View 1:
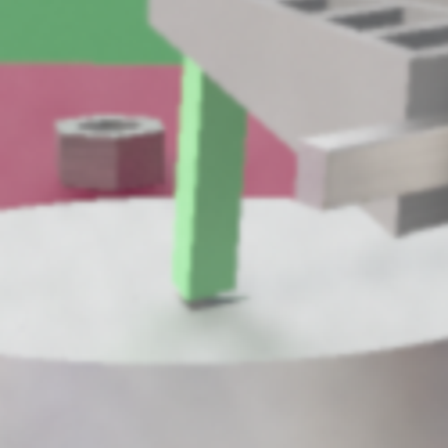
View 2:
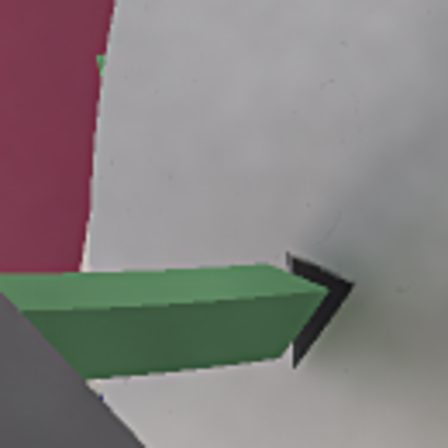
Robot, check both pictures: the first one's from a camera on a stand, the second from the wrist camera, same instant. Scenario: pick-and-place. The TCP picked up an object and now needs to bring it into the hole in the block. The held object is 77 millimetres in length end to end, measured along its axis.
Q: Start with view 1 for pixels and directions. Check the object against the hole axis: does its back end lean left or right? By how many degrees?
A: 5° right
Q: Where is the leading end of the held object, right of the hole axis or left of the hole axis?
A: left
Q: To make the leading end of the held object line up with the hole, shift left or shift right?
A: right
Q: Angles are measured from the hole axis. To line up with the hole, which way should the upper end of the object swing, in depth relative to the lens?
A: Away from the lens
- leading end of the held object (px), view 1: (198, 290)
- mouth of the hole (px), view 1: (206, 300)
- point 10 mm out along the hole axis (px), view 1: (205, 238)
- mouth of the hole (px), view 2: (311, 301)
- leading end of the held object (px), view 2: (291, 304)
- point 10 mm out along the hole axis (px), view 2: (236, 300)
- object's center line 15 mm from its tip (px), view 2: (179, 314)
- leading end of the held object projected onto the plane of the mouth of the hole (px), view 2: (304, 304)
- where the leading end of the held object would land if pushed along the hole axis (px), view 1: (198, 301)
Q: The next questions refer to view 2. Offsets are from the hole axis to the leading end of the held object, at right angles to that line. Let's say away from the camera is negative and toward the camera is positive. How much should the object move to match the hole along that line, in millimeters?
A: +1 mm
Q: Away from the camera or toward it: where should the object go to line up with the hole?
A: Toward it
